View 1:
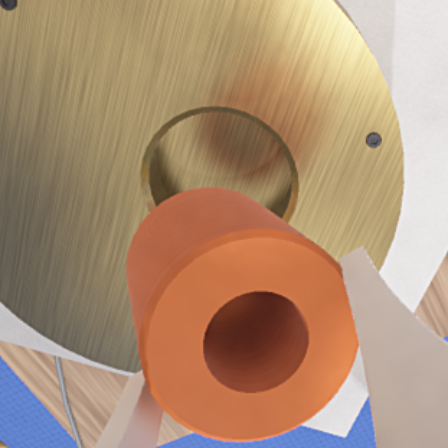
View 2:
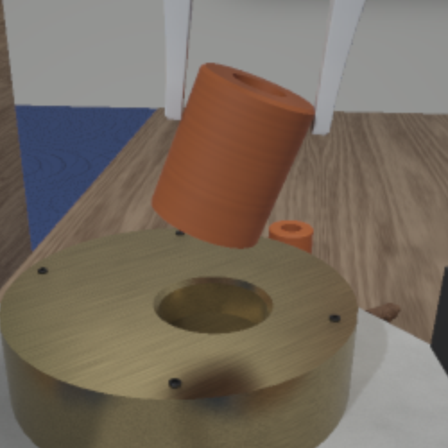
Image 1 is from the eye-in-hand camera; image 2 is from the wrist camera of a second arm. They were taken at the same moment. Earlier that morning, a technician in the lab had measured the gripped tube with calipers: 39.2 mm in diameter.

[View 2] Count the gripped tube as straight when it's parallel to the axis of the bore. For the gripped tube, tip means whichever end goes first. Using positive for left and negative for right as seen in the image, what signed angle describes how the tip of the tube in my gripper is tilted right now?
21°
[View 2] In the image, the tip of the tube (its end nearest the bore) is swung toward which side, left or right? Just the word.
left
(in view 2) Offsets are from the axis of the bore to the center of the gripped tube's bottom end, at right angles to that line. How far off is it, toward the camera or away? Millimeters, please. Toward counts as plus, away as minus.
+7 mm
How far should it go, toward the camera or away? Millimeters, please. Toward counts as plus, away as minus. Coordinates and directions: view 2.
-7 mm
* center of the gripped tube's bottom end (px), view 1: x=210, y=269
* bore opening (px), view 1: x=219, y=186
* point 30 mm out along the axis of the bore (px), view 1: x=206, y=231
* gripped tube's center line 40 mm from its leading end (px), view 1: x=246, y=326
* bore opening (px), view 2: x=212, y=302
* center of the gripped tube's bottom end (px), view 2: x=205, y=219
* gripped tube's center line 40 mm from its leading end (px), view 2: x=249, y=109
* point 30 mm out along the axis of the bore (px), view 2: x=213, y=228
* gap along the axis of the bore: 36 mm
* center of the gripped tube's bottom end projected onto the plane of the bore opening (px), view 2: x=204, y=311
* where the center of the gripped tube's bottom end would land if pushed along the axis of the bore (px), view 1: x=225, y=209
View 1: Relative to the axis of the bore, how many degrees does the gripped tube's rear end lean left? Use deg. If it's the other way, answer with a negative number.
-12
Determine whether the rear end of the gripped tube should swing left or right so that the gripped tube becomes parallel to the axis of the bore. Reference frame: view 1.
left
